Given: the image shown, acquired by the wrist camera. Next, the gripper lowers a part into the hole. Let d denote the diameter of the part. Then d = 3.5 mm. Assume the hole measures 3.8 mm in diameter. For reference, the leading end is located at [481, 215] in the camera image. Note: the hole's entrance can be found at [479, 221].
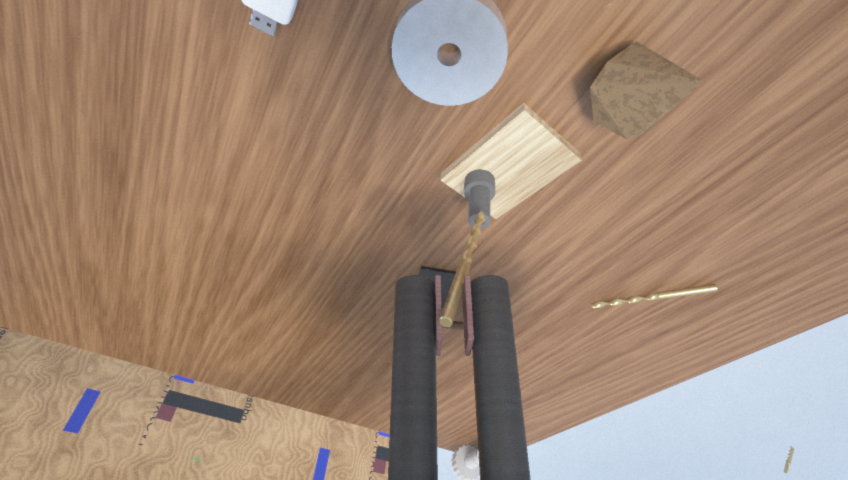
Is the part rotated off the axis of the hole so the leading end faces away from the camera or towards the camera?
Away

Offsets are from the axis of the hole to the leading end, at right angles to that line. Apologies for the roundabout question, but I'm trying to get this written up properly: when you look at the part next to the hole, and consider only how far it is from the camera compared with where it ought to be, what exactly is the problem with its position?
It's too close to the camera
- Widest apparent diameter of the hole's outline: 10 px
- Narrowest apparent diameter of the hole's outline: 7 px
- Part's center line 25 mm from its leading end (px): [469, 252]
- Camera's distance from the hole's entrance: 17.7 cm
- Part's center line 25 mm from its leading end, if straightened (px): [481, 271]
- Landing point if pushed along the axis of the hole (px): [481, 208]
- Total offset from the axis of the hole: 6.5 mm
